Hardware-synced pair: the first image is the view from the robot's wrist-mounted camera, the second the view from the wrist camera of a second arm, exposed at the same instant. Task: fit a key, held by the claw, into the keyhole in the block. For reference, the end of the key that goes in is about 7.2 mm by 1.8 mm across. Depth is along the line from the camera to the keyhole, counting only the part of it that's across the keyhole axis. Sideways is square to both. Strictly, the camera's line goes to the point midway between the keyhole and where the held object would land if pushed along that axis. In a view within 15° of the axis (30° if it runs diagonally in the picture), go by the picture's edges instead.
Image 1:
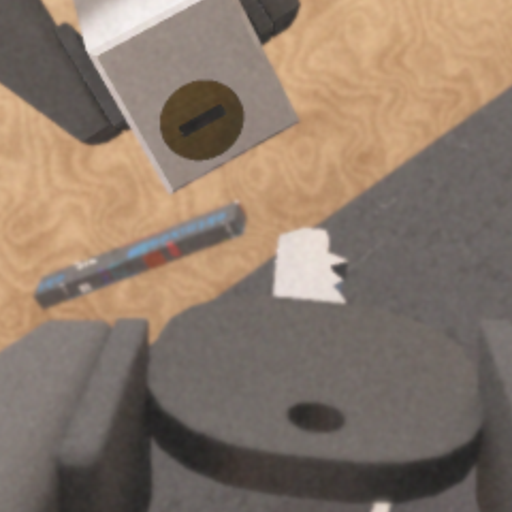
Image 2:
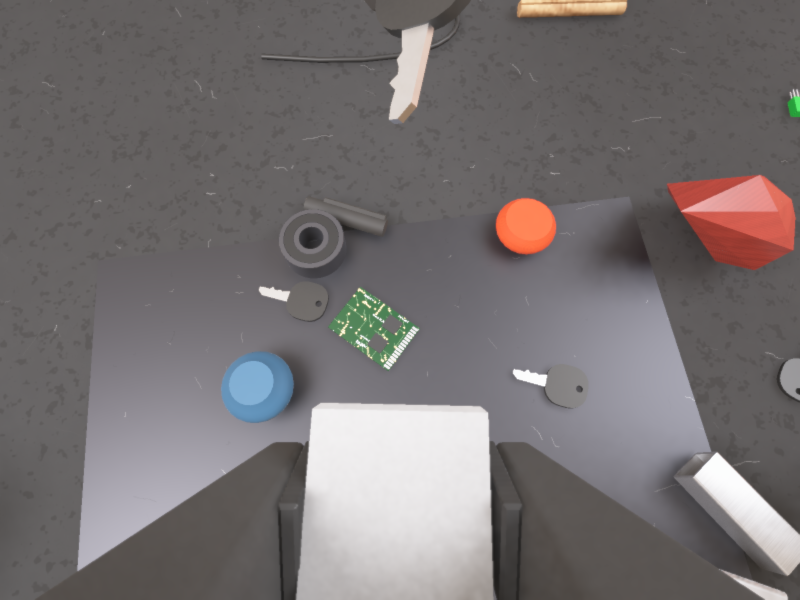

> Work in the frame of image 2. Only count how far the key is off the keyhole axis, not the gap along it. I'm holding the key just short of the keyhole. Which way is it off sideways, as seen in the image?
Left.

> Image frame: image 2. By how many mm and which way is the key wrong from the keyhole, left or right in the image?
5.1 mm left

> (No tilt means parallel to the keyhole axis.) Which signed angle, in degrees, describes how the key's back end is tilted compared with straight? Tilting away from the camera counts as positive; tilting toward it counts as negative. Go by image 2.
-14°

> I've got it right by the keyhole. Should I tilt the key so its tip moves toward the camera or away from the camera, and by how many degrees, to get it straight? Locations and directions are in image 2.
Tip toward the camera, 14°

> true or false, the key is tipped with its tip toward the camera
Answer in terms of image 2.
false

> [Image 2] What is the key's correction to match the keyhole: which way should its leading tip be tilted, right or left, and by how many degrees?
Right, 11 degrees

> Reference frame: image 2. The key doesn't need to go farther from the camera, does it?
Yes, it does.

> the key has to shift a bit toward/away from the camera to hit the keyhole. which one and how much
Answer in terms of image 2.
away, 5.8 mm

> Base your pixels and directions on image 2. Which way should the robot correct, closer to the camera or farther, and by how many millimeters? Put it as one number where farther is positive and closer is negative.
+5.8 mm
